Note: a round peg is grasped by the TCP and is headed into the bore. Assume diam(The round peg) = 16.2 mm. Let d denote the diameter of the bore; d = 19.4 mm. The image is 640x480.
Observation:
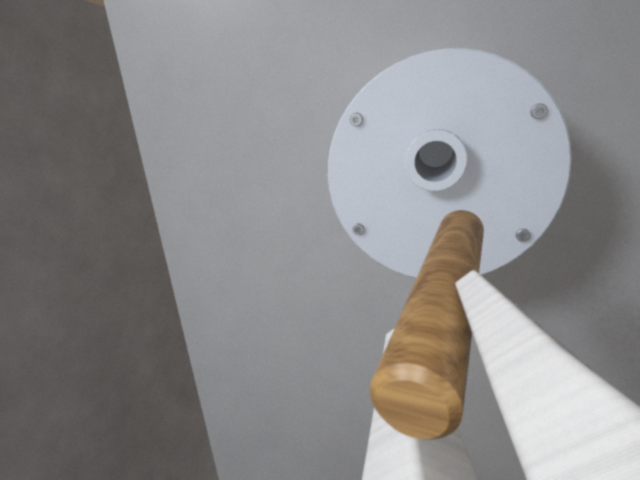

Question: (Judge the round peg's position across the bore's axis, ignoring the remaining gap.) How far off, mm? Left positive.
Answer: -12.1 mm
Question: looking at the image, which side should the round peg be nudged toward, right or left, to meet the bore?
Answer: left
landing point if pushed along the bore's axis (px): [456, 203]
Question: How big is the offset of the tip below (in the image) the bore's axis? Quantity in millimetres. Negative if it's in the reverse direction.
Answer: 19.7
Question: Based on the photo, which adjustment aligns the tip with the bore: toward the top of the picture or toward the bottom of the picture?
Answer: up
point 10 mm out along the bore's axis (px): [435, 164]
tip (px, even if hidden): [461, 228]
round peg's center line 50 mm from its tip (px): [445, 286]
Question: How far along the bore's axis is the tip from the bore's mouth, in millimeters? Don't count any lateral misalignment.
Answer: Unclear when looking along the axis: about 37 to 58 mm. A look from the side would help.
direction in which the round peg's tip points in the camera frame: [0.40, -0.34, 0.85]
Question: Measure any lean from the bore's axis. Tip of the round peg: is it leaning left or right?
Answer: Right.
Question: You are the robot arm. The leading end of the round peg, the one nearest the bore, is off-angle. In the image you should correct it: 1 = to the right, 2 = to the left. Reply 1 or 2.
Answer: 2
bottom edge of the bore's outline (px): [433, 181]
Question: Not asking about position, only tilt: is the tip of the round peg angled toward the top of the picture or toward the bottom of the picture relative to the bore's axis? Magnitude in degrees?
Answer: up, 2°
